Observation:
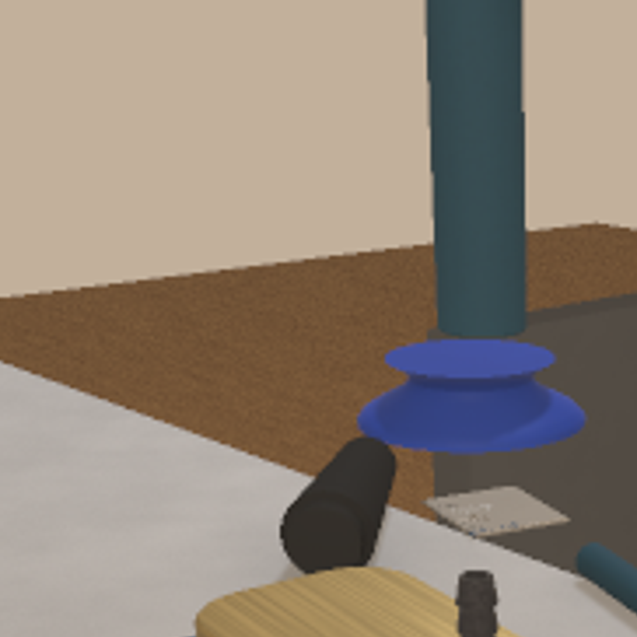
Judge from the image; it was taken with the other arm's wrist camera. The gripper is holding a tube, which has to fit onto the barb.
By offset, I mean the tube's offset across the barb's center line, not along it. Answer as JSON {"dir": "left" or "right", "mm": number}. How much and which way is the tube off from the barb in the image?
{"dir": "right", "mm": 1.4}
